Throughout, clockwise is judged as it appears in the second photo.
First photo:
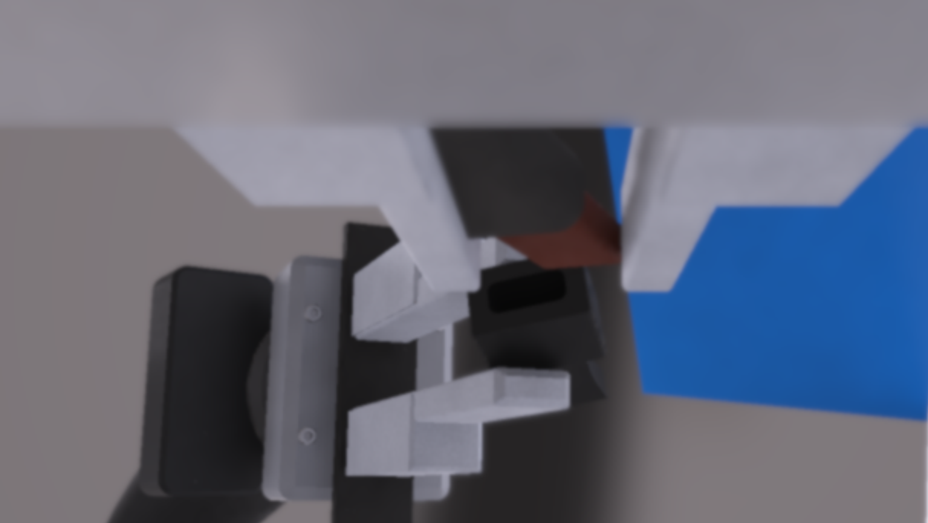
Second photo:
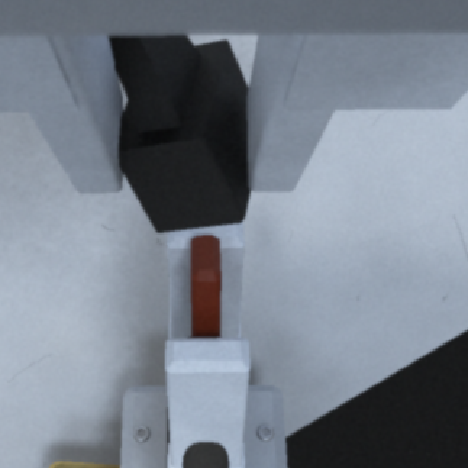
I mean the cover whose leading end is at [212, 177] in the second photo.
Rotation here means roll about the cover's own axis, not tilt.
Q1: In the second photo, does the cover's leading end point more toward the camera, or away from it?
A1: Away

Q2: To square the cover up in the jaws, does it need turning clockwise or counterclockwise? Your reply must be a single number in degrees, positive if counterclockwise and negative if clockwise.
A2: 11.7

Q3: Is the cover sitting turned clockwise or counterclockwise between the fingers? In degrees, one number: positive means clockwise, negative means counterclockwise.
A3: 11.7
